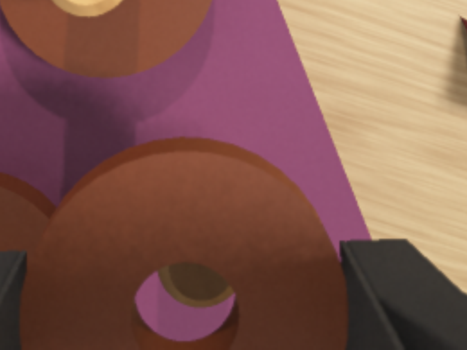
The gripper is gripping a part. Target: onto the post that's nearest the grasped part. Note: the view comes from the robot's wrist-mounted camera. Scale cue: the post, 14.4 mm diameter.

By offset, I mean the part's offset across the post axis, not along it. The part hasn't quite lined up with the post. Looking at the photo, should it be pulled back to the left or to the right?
It should be pulled back to the right.
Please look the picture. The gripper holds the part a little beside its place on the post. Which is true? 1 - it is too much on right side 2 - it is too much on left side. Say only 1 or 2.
2
